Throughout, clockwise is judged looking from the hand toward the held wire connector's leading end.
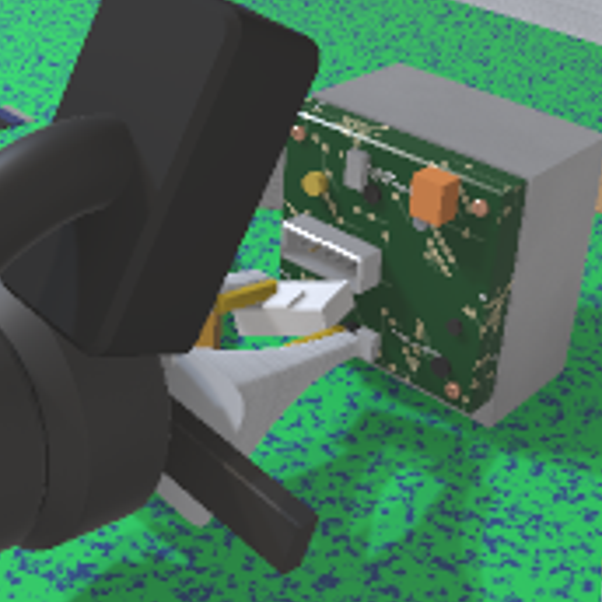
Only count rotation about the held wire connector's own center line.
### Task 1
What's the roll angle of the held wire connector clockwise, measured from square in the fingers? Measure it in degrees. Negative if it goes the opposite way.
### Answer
-27
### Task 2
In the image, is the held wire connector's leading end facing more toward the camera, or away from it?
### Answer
Away
